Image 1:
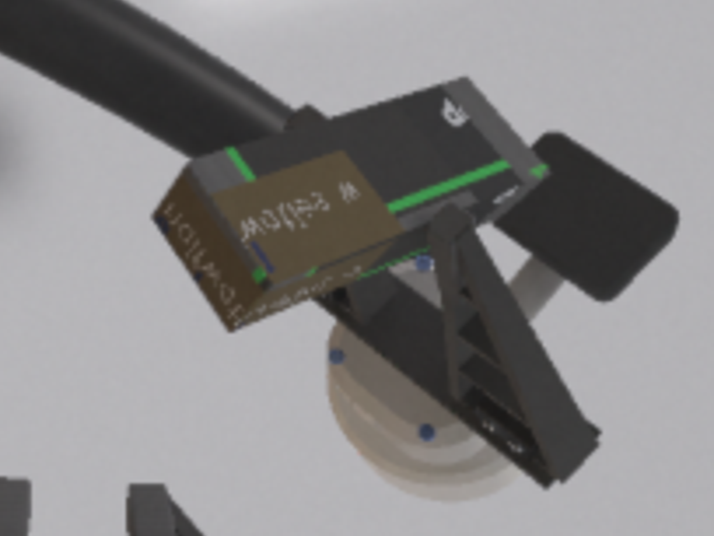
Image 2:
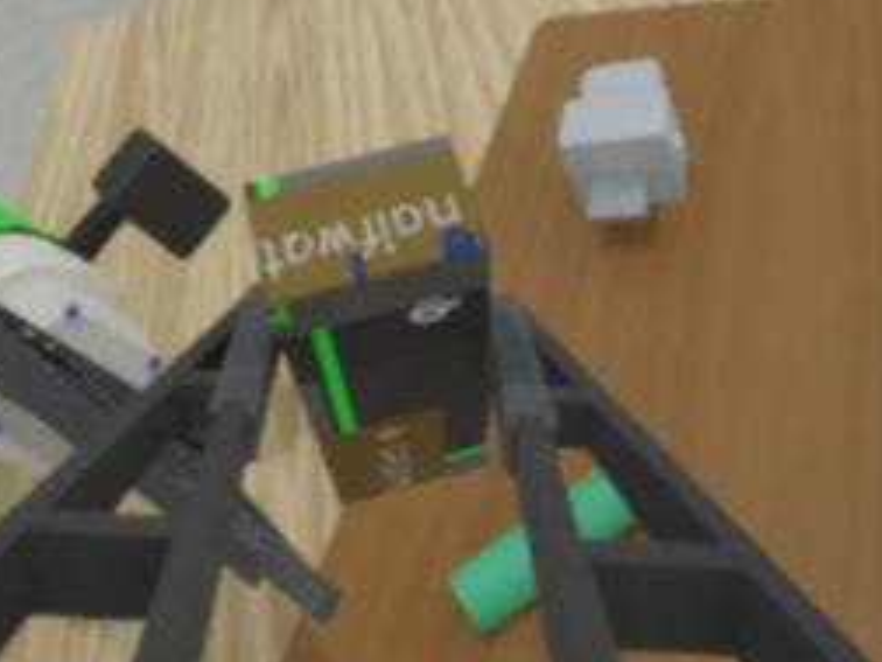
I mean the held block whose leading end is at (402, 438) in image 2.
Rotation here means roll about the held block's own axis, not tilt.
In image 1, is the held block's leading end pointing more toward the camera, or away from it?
toward
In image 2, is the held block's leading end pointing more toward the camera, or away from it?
away
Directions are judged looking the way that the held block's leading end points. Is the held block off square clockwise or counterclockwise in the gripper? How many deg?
counterclockwise, 15.8°
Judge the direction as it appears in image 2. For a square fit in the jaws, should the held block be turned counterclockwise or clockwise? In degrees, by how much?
clockwise, 15.8°
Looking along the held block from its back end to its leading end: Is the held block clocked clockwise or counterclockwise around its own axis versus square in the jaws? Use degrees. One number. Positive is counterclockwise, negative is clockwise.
15.8
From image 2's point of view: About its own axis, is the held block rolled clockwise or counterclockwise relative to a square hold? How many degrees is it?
counterclockwise, 15.8°
